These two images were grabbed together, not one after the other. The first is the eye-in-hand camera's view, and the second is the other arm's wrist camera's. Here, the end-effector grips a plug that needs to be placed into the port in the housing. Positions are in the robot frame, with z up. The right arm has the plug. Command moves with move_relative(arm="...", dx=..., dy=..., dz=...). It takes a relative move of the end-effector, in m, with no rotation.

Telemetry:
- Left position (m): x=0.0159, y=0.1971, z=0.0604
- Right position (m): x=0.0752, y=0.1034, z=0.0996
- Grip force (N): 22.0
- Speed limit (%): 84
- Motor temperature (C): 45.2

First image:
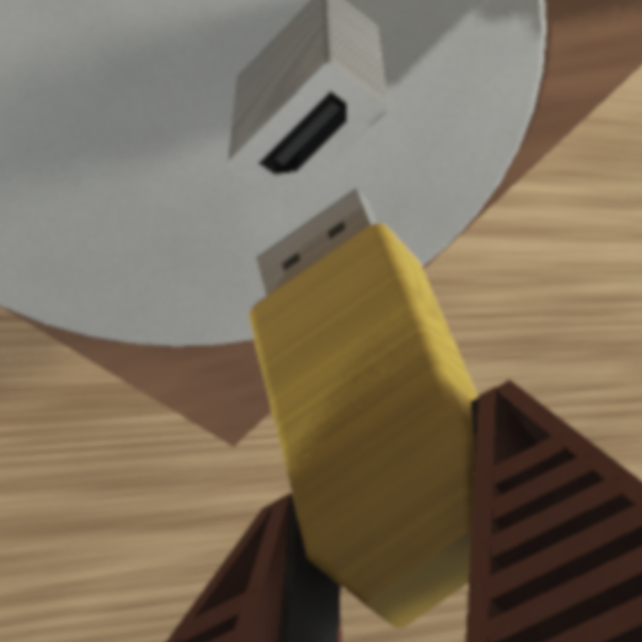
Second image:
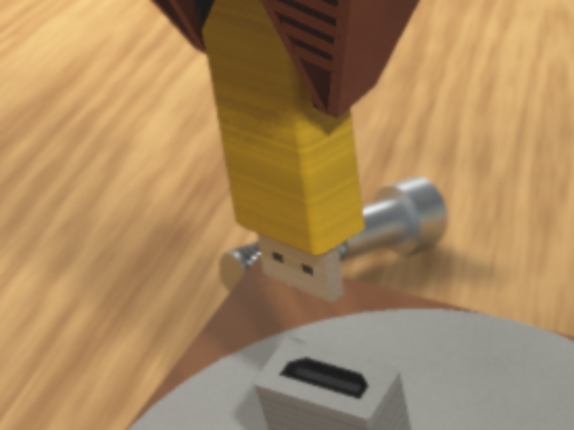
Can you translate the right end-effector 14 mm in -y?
move_relative(arm="right", dx=0.0000, dy=-0.0140, dz=0.0000)
